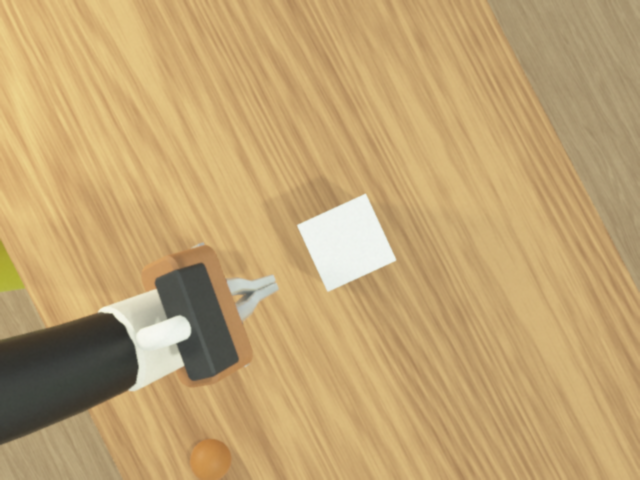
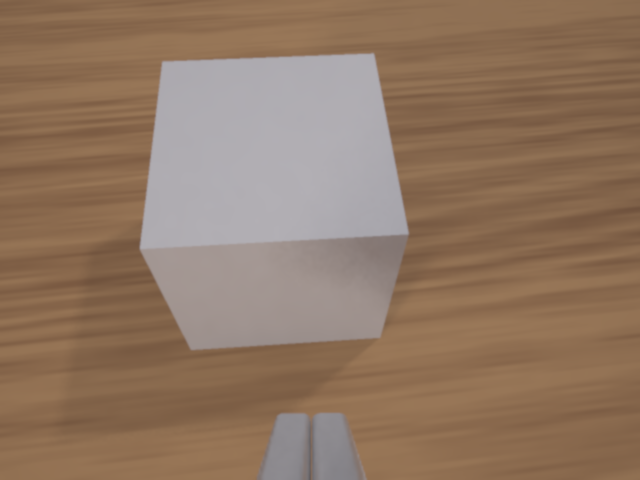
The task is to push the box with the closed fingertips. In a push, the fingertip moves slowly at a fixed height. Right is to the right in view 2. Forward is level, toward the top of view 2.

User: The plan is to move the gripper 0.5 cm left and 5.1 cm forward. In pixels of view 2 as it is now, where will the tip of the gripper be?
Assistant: [293, 241]

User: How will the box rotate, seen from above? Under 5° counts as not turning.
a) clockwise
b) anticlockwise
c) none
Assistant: c
